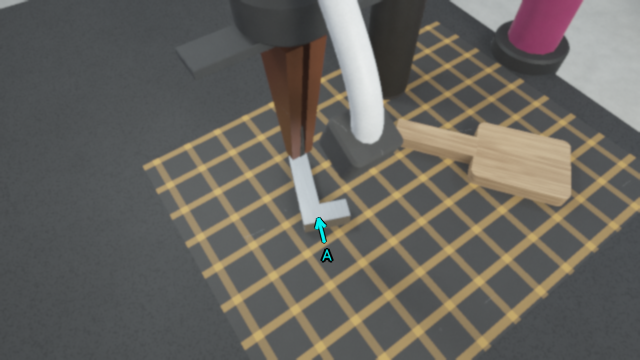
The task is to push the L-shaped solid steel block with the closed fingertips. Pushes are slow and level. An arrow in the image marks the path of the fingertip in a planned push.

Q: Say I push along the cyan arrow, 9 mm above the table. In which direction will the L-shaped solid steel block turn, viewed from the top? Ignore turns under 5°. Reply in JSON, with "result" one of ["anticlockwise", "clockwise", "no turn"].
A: {"result": "no turn"}
